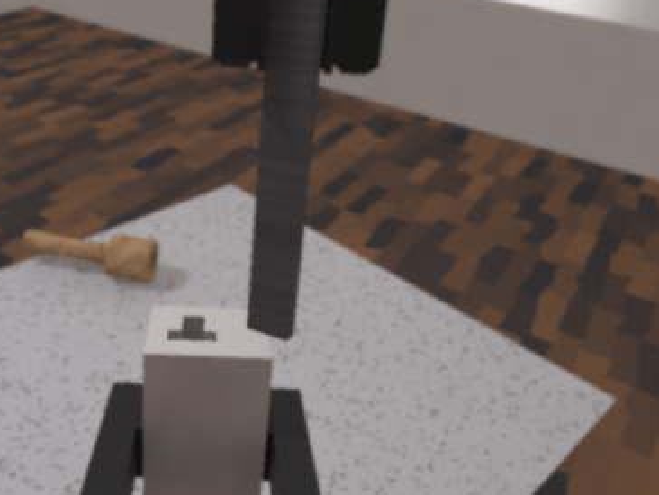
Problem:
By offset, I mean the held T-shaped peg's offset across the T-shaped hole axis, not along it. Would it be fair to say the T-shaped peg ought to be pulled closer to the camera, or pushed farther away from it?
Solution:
pushed
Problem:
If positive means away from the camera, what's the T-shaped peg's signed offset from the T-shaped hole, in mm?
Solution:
-6.5 mm
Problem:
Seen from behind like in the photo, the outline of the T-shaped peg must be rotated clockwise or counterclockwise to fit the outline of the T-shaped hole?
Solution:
counterclockwise
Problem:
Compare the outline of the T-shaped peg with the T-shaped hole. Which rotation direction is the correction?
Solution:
Counterclockwise
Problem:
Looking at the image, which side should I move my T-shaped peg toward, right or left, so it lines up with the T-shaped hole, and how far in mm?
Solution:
Left, 14.7 mm
